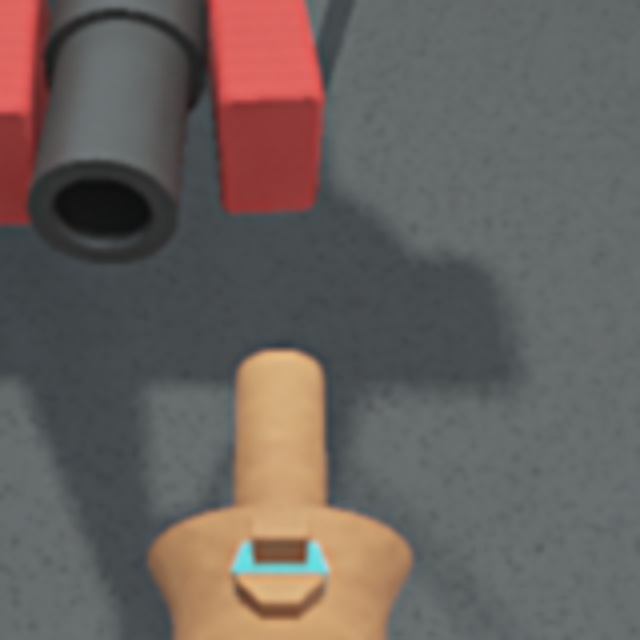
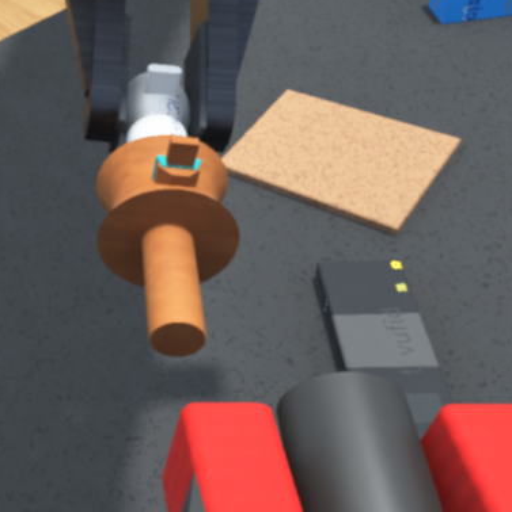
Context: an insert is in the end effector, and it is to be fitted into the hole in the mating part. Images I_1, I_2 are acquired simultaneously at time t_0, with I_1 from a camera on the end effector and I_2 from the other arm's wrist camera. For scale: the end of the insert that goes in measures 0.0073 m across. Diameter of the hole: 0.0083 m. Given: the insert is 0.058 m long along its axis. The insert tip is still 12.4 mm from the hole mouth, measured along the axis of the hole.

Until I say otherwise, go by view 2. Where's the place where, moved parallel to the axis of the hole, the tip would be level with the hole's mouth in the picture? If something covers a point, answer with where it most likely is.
(185, 424)

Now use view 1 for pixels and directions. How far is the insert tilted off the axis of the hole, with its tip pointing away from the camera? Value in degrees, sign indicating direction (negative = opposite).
-1

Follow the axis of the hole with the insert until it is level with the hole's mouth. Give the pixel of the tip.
(281, 264)

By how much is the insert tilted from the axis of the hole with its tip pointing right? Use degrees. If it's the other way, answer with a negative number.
-1

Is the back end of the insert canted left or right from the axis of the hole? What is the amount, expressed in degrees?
Right, 1°

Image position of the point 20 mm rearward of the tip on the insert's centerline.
(280, 589)

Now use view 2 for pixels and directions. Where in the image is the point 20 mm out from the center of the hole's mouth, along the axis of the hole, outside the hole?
(306, 275)

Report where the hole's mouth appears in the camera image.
(340, 408)

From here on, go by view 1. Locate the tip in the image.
(280, 375)

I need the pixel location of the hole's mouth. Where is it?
(102, 214)

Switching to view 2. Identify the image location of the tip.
(177, 339)

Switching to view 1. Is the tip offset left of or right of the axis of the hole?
Right

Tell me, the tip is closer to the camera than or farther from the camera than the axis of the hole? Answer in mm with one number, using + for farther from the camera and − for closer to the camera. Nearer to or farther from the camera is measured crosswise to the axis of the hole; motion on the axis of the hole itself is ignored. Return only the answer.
4.9

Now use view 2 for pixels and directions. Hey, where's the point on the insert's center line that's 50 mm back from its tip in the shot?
(153, 114)

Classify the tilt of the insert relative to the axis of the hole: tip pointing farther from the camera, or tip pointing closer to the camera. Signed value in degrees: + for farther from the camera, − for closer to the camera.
-1

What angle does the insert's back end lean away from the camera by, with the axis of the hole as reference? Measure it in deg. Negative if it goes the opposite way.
1
